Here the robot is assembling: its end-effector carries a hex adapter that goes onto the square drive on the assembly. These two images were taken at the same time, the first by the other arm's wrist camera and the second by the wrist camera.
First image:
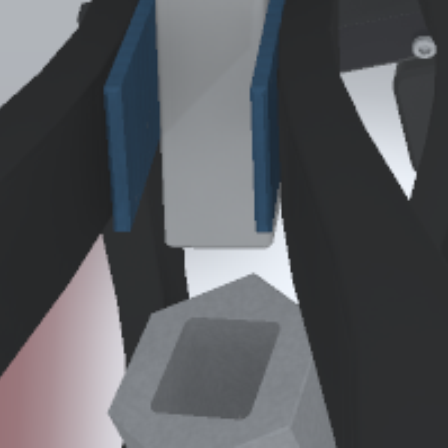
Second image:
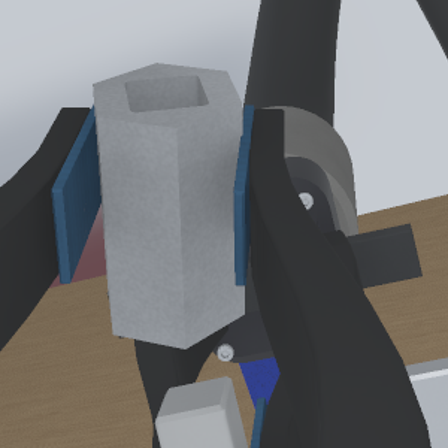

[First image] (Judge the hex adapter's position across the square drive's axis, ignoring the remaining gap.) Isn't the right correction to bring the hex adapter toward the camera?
No
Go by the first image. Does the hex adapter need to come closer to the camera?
No.
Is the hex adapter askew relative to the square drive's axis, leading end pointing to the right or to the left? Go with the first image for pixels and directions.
Left
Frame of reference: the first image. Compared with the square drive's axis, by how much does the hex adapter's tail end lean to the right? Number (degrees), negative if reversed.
16
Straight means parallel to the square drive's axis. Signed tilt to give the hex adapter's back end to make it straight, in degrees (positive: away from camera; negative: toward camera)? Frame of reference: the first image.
-15°
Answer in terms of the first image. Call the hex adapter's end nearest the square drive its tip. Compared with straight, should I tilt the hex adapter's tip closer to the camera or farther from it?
Farther from the camera.
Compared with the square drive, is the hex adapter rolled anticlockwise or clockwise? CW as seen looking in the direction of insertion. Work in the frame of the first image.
Anticlockwise
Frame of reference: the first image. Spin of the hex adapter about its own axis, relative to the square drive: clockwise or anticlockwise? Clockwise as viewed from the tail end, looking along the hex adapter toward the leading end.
Anticlockwise
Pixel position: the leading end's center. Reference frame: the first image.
(216, 366)
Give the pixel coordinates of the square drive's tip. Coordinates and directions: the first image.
(226, 222)
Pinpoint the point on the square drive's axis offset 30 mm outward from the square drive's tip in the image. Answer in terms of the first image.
(232, 434)
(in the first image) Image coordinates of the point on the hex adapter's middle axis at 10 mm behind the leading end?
(241, 417)
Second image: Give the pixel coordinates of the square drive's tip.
(193, 396)
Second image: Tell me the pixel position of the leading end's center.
(175, 302)
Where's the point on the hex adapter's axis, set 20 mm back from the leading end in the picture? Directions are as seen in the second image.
(170, 208)
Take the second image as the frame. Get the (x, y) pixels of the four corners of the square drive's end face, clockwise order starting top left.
(169, 388), (226, 376), (219, 404), (158, 417)
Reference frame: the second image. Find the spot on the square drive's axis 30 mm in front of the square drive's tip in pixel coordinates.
(154, 236)
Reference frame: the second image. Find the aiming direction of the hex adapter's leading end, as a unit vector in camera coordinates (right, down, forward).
[0.00, 0.94, 0.34]
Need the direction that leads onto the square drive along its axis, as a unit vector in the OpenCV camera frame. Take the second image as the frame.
[0.23, 0.97, 0.04]
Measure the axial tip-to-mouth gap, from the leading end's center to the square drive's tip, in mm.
15.5
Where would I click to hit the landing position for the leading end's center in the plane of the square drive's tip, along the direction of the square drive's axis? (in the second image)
(194, 381)
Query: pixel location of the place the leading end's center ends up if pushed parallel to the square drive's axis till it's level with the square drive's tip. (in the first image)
(212, 251)
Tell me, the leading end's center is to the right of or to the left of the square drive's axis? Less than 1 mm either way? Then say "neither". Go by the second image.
neither
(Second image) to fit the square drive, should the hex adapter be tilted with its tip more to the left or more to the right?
right
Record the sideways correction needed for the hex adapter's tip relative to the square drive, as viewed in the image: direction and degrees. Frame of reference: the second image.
Right, 9°
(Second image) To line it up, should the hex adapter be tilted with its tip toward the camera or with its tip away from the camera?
Tilt it 20° with its tip toward the camera.
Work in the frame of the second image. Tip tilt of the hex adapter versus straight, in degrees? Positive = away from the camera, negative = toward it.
+20°
